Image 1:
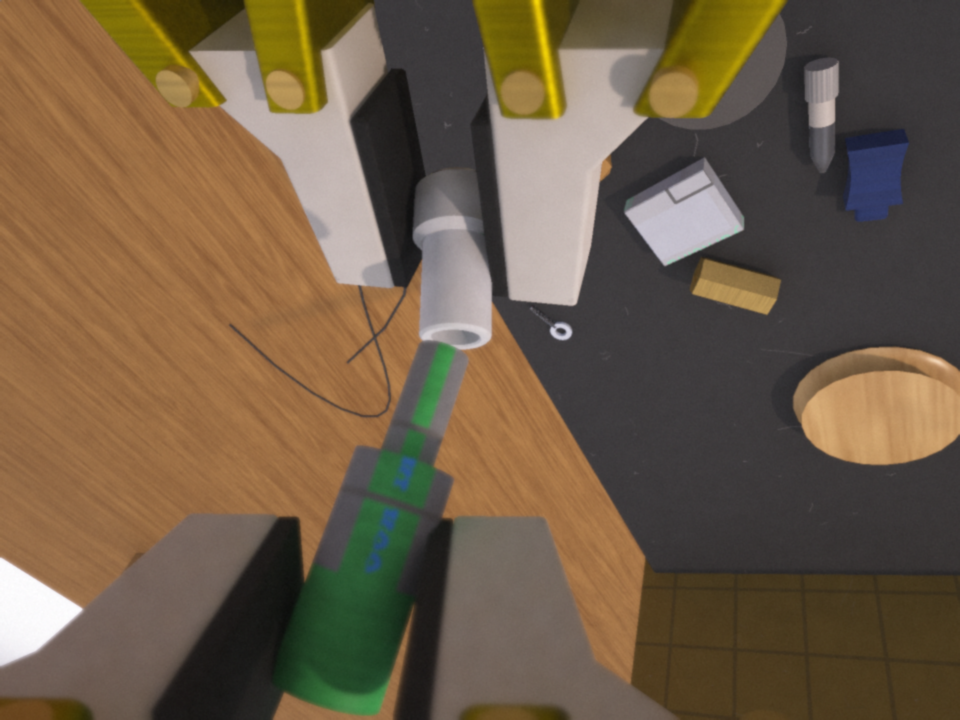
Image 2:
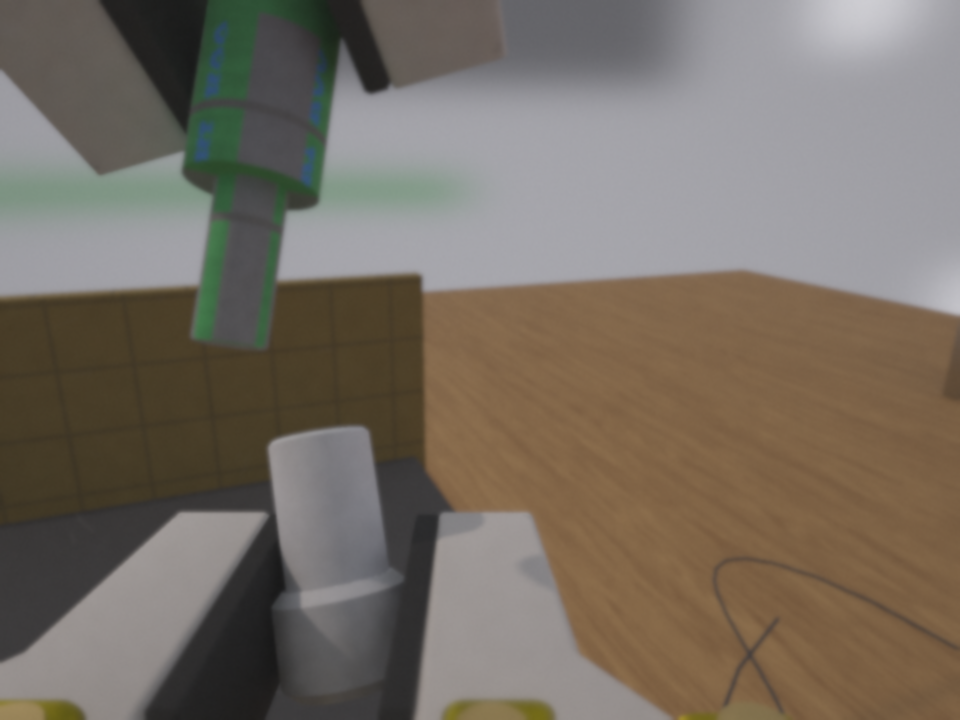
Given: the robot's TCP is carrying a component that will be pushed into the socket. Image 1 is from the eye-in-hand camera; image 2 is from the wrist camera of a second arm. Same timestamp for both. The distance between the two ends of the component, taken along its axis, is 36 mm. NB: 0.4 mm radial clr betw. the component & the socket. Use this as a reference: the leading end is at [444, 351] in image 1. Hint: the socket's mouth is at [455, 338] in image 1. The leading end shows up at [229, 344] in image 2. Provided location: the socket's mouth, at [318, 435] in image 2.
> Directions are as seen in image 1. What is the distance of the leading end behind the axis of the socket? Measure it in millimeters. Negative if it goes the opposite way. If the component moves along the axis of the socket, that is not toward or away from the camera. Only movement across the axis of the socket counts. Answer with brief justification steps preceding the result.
Image 1: leading end at [444, 351], socket at [455, 338]
Image 2: leading end at [229, 344], socket at [318, 435]
Let g be the gap along the axis, d the offset away from image 1's camera, and s the offset to the right in image 1
s ≈ -1.3 mm
In image 1 it looks 1.4 mm out along the axis: 0.94 g + 0.34 d = 1.4
In image 2 it looks -6.0 mm across the axis (right is positive): 0.47 d - 0.88 s = -6.0
Solving: g = 7.0 mm, d = -15.2 mm
=> -15.2

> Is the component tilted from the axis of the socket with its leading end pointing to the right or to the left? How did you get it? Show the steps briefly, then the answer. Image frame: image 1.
Leading end at [444, 351]
30 mm back along its center line: [348, 624]
If it were straight, that would be at [435, 639]
The difference has a component of 87.8 px to the left
At about 10.18 px/mm, that's 87.8 / 10.18 = 8.6 mm
Its rear end leans asin(8.6 / 30) = 17° that way, so its leading end points to the right
=> right

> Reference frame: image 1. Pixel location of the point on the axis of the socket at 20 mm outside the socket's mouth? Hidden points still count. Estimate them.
[451, 484]

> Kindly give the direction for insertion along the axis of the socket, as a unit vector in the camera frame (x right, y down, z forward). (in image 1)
[0.01, -0.95, 0.31]

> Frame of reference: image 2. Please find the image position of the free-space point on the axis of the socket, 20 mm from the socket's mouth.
[293, 252]

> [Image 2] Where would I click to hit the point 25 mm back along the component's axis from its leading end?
[271, 57]

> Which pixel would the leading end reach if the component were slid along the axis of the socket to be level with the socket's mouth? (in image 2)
[239, 429]

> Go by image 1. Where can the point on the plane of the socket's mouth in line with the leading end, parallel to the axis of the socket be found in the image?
[446, 294]

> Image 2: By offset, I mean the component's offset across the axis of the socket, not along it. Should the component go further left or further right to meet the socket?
right

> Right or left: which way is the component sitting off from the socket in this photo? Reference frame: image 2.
left

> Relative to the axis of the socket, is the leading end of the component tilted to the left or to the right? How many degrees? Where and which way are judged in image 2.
left, 14 degrees

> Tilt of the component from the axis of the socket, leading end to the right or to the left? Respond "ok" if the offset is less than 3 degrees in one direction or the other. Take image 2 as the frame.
left
